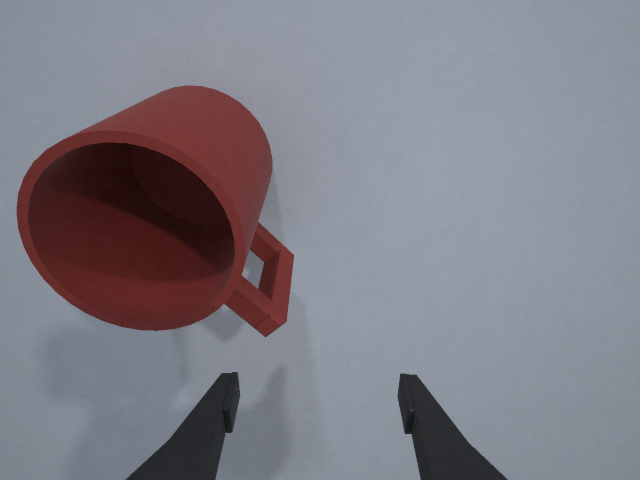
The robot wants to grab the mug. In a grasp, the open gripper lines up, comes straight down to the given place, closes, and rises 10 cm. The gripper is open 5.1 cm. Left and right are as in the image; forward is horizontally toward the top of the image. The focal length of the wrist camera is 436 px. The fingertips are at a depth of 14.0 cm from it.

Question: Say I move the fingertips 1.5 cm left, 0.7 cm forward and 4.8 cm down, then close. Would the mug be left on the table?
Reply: Yes.

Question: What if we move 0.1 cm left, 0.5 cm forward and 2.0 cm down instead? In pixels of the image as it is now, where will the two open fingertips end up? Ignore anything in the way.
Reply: (245, 330) and (389, 331)

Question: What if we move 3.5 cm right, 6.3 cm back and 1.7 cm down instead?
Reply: (342, 462) and (462, 463)

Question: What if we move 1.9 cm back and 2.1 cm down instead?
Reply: (252, 378) and (385, 379)
